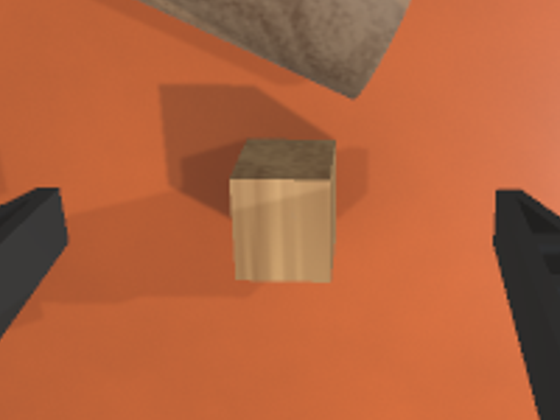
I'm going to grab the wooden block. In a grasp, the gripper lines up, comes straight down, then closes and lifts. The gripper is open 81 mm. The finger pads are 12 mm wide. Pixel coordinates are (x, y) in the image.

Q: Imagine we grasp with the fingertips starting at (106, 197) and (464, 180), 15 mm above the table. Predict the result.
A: It's held firmly, and lifts cleanly.
